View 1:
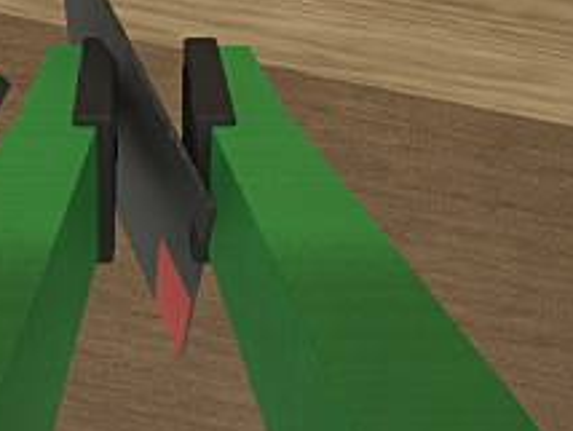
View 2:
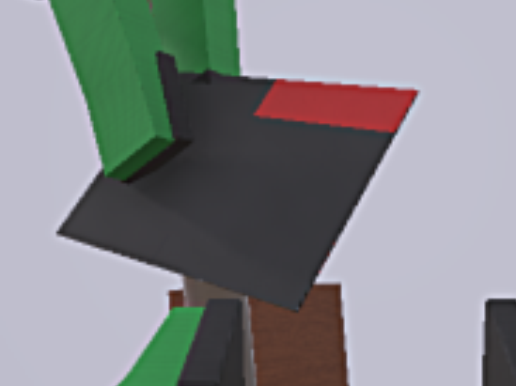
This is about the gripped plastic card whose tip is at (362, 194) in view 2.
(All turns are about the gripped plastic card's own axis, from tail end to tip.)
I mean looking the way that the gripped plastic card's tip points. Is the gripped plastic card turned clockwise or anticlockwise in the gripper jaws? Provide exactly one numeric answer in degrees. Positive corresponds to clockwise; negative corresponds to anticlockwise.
-25
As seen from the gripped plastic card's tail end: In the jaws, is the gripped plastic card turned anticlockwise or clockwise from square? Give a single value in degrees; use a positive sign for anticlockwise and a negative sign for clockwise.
25
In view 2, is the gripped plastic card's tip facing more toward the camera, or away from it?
Toward
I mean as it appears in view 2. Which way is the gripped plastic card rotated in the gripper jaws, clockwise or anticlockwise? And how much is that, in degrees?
Clockwise, 25 degrees
